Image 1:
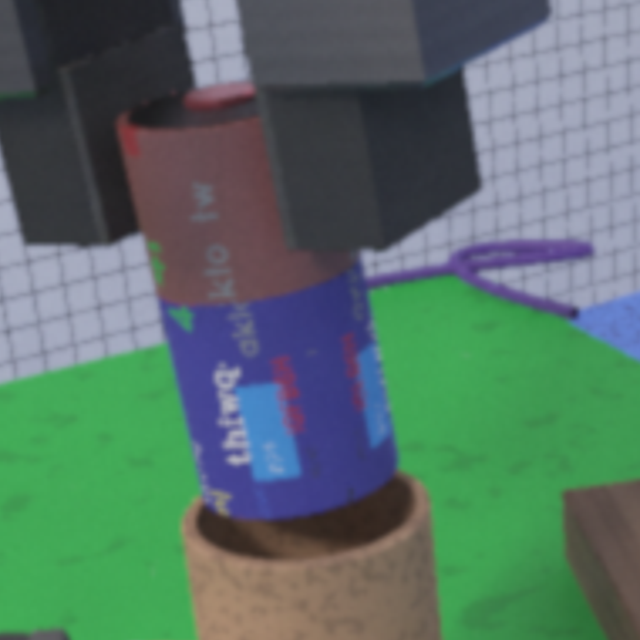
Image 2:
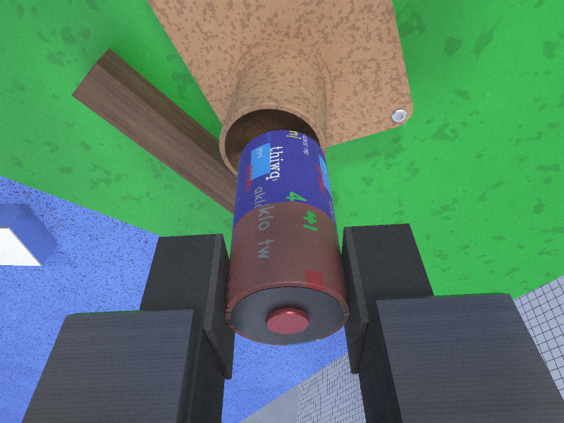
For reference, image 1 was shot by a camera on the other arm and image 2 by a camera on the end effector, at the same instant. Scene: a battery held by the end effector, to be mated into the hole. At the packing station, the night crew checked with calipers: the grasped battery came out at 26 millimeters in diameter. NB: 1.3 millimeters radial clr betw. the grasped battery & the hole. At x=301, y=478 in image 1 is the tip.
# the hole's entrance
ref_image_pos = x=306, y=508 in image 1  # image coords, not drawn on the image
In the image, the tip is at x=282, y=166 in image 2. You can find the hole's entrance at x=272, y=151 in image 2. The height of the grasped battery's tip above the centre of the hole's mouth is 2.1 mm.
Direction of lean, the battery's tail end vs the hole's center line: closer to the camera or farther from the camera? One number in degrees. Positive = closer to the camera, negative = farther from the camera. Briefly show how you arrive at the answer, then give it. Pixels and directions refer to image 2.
If it were straight, the battery would be seen about 40° from end-on
It's seen about 39° from end-on
Its tail end leans 40 - 39 = 1° closer to the camera, so its tip points farther from the camera
So: 1
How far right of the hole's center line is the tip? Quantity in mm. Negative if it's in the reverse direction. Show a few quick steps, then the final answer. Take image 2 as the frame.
Tip at x=282, y=166, hole at x=272, y=151
Gap along the axis ≈ 2.1 mm
Pushed straight in, it lands at x=282, y=161
Its miss has a component of 11.9 px right
Scale that way ≈ 3.34 px/mm
Offset = 11.9 / 3.34 = 3.6 mm
So: 3.6
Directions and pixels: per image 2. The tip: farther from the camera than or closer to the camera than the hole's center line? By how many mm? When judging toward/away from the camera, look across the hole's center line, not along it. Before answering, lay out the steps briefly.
Image 2: tip at x=282, y=166, hole at x=272, y=151
Image 1: tip at x=301, y=478, hole at x=306, y=508
Let g be the gap along the axis, d the offset away from image 2's camera, and s the offset to the right in image 2
s ≈ 3.6 mm
In image 2 it looks 3.8 mm out along the axis: 0.61 g + 0.79 d - 0.02 s = 3.8
In image 1 it looks 4.0 mm out along the axis: 0.9 g + 0.31 d + 0.31 s = 4.0
Solving: g = 2.1 mm, d = 3.3 mm
So: 3.3 mm farther
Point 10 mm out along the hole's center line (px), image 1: x=298, y=438
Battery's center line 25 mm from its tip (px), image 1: x=264, y=297
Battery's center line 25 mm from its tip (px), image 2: x=284, y=228
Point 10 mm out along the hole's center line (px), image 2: x=269, y=173
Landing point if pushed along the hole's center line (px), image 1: x=303, y=492
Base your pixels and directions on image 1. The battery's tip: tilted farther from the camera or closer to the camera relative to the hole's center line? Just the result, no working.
Closer
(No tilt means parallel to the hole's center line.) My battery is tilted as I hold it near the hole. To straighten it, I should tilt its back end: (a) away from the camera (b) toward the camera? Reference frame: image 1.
b
